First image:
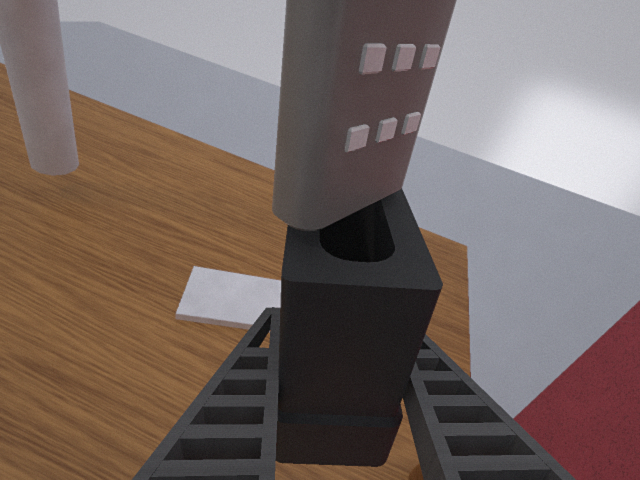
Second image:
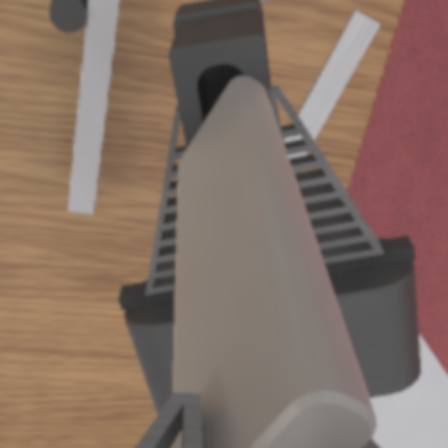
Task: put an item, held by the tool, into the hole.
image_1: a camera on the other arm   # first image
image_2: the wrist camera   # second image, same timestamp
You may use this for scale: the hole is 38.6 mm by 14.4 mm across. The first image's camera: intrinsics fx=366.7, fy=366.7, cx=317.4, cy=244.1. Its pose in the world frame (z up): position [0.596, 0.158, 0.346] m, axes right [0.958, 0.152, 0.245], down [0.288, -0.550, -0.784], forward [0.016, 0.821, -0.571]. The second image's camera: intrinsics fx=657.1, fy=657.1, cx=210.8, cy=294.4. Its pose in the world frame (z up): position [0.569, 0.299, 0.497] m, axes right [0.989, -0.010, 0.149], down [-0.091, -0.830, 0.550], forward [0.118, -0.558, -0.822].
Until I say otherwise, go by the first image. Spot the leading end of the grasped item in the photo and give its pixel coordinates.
(343, 198)
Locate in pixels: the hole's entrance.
(351, 208)
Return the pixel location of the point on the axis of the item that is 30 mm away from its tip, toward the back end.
(373, 43)
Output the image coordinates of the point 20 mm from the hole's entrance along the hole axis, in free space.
(365, 116)
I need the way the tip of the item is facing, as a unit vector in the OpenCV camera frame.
[-0.13, 0.81, 0.57]
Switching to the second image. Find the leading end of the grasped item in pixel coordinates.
(221, 132)
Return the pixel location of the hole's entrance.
(228, 129)
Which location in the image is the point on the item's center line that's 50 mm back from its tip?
(230, 206)
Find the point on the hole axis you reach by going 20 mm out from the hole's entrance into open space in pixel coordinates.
(228, 155)
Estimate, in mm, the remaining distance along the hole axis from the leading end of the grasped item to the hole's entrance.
2.1 mm
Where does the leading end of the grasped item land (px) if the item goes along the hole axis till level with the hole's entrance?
(221, 129)
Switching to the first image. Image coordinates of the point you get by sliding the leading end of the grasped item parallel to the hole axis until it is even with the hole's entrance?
(342, 207)
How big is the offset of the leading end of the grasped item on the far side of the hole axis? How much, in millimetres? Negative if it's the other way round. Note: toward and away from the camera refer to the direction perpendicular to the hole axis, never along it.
+0.1
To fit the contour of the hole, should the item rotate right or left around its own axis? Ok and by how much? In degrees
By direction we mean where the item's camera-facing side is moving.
right, 42°
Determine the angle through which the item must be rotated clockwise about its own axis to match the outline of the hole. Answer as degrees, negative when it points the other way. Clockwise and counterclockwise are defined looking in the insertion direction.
-42
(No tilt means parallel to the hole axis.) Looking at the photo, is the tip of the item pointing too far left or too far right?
It's pointing too far left.
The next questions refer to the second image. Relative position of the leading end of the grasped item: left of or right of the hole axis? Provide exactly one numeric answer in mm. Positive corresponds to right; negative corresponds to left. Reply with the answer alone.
-2.2
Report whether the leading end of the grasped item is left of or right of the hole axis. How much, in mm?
left, 2.2 mm
